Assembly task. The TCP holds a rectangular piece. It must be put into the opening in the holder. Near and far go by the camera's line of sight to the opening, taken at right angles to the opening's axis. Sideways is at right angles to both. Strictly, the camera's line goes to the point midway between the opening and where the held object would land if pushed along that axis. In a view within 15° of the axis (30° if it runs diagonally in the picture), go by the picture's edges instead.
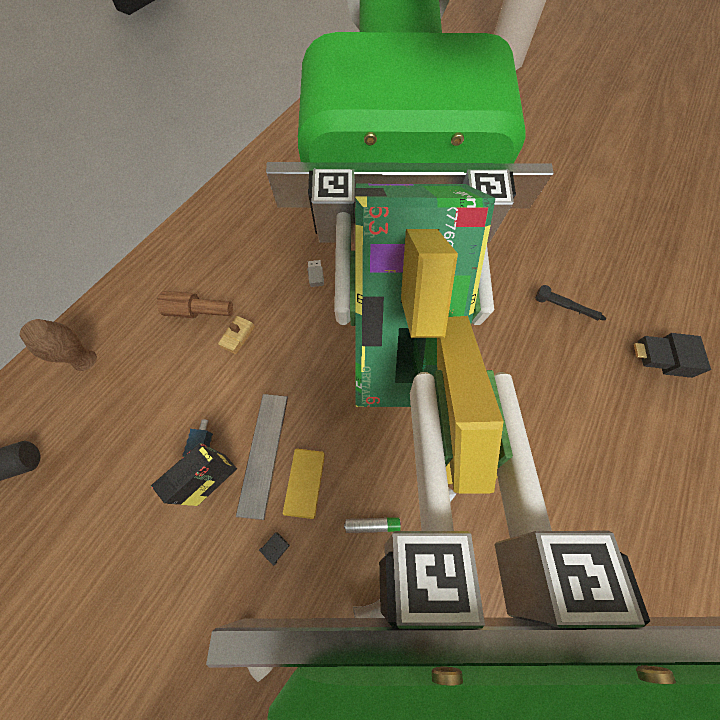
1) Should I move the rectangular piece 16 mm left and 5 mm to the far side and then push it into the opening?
Not yet. Tilt the rectangular piece's back end 6.0° right, pivoting on its tip. Turn it 7.6° clockwise, as seen from its back end. Then make that move, and slide it straight in.

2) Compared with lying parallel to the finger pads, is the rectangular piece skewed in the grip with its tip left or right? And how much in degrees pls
right, 5.7°

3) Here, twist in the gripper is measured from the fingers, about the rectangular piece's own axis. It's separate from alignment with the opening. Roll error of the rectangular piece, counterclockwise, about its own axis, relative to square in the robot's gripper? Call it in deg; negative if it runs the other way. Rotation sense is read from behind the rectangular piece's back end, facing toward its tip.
+7.7

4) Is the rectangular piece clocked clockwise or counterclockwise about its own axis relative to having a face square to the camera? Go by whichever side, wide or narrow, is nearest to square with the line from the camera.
clockwise

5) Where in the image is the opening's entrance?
(410, 356)

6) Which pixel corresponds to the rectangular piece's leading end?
(451, 346)

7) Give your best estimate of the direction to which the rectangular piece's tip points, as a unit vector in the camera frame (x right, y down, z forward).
[0.09, -0.56, 0.82]

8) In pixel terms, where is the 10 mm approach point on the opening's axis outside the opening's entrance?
(413, 370)

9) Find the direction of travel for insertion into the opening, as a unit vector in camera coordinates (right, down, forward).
[-0.01, -0.54, 0.84]

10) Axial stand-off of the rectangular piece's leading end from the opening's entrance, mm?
10 mm

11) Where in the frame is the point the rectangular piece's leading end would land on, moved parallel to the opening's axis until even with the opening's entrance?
(445, 333)
